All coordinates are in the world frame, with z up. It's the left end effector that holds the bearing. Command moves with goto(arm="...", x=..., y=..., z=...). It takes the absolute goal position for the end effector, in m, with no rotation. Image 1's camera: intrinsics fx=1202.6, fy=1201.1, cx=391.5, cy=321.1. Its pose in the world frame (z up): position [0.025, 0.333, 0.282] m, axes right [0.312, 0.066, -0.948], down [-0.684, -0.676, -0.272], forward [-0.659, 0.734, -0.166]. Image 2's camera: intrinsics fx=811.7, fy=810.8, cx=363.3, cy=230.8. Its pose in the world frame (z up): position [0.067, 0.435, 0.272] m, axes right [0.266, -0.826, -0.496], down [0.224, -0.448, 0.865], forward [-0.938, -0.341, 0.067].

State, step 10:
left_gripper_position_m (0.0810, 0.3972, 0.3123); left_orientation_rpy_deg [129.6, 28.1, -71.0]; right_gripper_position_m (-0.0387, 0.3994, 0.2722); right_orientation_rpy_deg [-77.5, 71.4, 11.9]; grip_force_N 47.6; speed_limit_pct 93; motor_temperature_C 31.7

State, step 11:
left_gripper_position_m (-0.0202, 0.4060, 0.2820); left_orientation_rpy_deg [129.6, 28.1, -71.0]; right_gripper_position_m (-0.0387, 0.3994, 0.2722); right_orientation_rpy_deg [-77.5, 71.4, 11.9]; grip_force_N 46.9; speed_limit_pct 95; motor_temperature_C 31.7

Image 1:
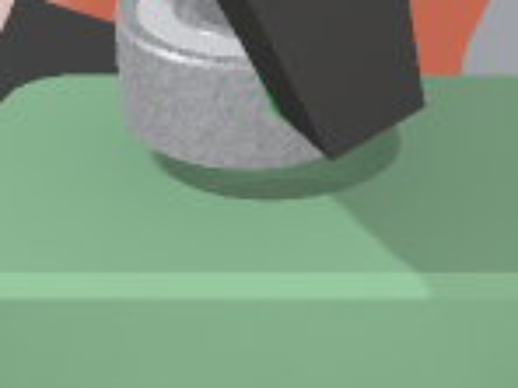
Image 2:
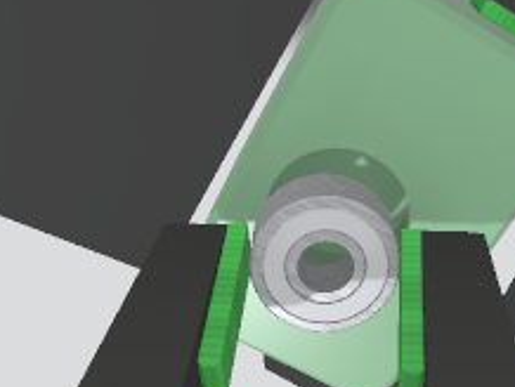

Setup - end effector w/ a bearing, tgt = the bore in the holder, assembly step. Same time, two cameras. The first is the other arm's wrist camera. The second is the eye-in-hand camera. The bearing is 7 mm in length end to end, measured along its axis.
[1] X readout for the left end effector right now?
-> -0.0202

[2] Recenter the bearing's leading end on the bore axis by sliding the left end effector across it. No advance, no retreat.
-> goto(arm="left", x=-0.0194, y=0.4058, z=0.2796)

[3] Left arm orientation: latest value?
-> [129.6, 28.1, -71.0]

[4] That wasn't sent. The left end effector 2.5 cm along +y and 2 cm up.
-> goto(arm="left", x=-0.0202, y=0.4310, z=0.3020)
